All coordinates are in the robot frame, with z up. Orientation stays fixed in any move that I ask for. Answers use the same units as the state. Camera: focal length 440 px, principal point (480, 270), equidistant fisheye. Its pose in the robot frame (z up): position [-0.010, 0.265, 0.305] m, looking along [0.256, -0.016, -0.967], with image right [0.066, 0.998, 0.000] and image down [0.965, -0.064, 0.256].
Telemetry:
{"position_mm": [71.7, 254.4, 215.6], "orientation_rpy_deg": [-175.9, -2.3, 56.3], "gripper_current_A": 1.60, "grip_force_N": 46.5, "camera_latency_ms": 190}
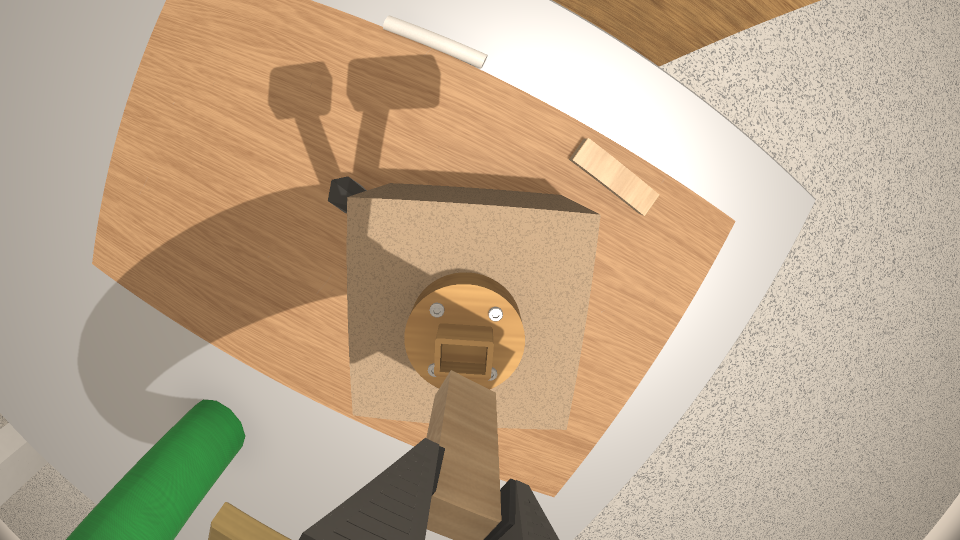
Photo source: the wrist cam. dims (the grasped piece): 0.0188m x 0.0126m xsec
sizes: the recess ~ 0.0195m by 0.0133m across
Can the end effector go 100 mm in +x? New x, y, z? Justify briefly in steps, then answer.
Now at [71.7, 254.4, 215.6]
Move by [100.0, 0.0, 0.0]
x: 71.7 + 100.0 = 171.7
y: 254.4 + 0.0 = 254.4
z: 215.6 + 0.0 = 215.6
So: [171.7, 254.4, 215.6]

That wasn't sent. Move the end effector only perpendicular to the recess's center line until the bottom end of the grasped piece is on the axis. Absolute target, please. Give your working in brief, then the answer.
Now at [71.7, 254.4, 215.6]
Move by [-2.1, -1.3, 0.0]
x: 71.7 - 2.1 = 69.6
y: 254.4 - 1.3 = 253.1
z: 215.6 + 0.0 = 215.6
So: [69.6, 253.1, 215.6]
